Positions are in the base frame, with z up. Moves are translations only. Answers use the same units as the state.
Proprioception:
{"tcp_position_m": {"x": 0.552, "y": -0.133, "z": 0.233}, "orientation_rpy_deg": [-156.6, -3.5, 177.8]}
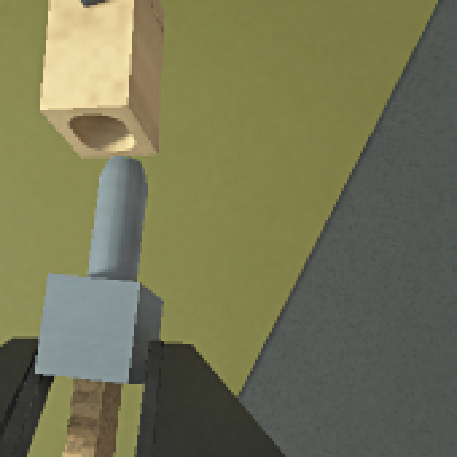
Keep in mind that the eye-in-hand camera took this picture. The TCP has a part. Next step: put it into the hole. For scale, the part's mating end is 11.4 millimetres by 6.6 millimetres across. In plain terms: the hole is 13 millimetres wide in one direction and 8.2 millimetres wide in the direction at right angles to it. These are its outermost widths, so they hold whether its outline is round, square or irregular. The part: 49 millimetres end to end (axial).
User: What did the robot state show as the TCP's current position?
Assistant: {"x": 0.552, "y": -0.133, "z": 0.233}
